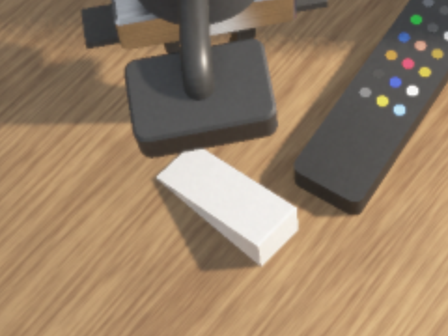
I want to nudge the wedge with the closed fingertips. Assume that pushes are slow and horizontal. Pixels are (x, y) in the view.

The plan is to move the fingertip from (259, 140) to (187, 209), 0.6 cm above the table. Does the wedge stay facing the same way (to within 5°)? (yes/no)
no
